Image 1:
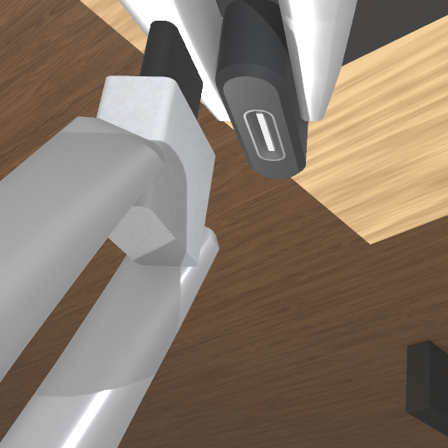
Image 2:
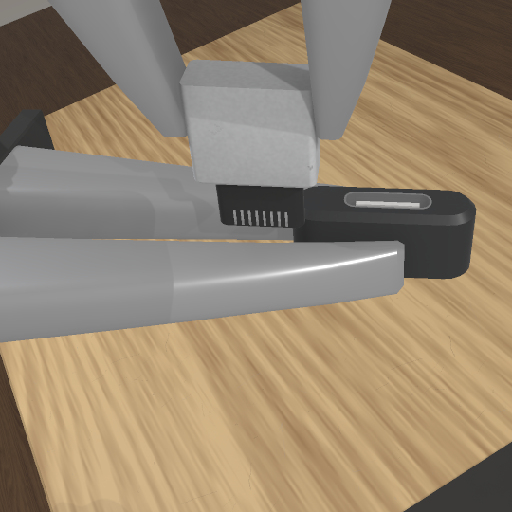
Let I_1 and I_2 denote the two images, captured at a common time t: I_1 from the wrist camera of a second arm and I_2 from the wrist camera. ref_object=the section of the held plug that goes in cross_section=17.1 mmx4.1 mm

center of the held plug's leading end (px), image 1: [178, 55]
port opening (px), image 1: [265, 136]
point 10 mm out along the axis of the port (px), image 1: [261, 181]
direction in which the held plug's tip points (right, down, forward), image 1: [0.04, -0.93, 0.37]
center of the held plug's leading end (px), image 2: [263, 220]
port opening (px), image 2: [387, 200]
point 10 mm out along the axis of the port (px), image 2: [389, 159]
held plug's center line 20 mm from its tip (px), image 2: [255, 135]
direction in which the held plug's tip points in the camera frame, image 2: [-0.04, 0.75, 0.67]
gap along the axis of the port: 0 mm
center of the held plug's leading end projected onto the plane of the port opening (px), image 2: [263, 222]
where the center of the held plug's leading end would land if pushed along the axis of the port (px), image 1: [179, 53]
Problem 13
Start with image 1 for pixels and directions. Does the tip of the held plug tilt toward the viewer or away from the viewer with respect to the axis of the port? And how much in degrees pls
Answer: toward, 1.5 degrees
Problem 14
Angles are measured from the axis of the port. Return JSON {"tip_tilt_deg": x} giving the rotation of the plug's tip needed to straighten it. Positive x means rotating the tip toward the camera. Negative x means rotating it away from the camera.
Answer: {"tip_tilt_deg": -1.5}
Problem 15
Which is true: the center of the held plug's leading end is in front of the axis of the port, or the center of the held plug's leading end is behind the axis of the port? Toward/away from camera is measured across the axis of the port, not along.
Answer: in front
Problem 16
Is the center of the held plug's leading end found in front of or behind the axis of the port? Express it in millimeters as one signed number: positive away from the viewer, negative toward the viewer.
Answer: -21
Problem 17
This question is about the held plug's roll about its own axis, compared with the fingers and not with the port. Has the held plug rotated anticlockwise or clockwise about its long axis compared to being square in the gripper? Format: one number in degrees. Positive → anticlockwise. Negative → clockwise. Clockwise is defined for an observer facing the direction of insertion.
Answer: 0.0
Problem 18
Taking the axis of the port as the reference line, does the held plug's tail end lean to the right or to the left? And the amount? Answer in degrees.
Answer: left, 1.8 degrees
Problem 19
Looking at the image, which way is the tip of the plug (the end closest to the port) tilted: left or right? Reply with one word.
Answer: right
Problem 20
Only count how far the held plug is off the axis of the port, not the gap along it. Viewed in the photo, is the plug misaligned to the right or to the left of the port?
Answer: Left
